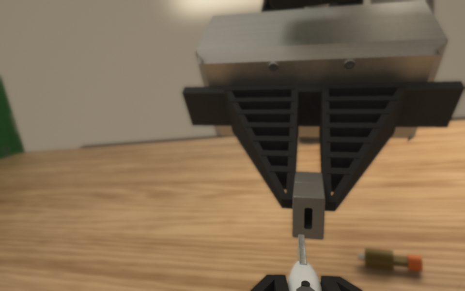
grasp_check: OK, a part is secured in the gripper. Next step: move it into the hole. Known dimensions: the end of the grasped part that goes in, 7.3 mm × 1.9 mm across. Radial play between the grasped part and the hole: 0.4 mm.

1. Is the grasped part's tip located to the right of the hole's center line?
No
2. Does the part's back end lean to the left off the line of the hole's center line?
No
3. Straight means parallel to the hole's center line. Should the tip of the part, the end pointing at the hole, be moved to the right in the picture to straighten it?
Yes
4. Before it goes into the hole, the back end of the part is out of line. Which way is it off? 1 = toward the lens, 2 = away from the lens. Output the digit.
2
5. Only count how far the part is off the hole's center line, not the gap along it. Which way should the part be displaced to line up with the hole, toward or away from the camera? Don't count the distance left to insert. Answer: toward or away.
toward
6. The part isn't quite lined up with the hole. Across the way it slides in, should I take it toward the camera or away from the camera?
toward
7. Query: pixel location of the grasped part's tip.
[300, 243]
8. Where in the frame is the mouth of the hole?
[308, 218]
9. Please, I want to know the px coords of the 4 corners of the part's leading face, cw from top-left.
[298, 233], [304, 234], [303, 254], [297, 253]
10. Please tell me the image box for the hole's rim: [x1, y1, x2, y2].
[303, 207, 312, 229]
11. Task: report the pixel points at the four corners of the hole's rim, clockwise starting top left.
[304, 207], [312, 208], [312, 229], [303, 228]
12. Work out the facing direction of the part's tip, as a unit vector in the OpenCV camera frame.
[0.16, -0.32, 0.93]
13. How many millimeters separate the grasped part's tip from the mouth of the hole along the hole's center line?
10.9 mm
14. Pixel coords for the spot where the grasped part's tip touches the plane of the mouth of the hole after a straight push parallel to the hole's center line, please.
[301, 225]
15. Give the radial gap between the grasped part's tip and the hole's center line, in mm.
3.6
